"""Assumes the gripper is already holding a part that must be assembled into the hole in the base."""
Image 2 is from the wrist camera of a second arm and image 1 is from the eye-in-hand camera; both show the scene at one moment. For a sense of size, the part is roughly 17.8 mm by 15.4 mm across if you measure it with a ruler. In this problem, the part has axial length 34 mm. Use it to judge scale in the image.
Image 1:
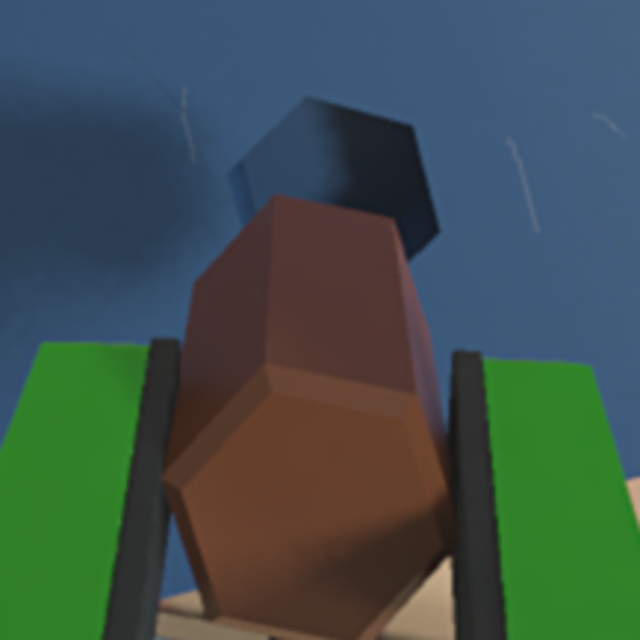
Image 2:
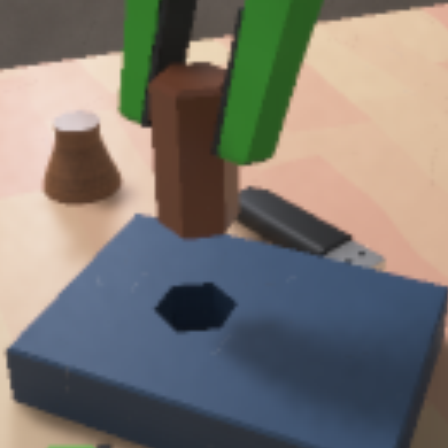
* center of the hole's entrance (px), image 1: (334, 202)
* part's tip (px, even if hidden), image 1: (311, 302)
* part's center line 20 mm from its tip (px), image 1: (312, 416)
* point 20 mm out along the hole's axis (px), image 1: (334, 284)
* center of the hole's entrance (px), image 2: (195, 306)
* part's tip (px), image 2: (198, 220)
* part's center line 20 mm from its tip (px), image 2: (195, 137)
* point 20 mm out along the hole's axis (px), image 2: (193, 233)
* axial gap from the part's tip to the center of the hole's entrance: 24 mm
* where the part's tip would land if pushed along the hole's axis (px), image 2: (200, 309)
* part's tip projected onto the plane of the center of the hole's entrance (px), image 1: (314, 201)
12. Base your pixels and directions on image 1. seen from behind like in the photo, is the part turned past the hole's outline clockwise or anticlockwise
anticlockwise
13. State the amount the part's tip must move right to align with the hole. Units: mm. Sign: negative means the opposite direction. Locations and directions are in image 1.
2
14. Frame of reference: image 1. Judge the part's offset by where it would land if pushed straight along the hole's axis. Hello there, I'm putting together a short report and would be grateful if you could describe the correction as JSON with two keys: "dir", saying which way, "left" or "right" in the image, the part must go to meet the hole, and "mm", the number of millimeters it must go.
{"dir": "right", "mm": 2}
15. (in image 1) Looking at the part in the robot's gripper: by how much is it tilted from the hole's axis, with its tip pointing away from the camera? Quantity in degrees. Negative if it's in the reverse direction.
0
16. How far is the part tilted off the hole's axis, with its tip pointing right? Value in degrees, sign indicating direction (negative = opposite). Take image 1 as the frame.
-1
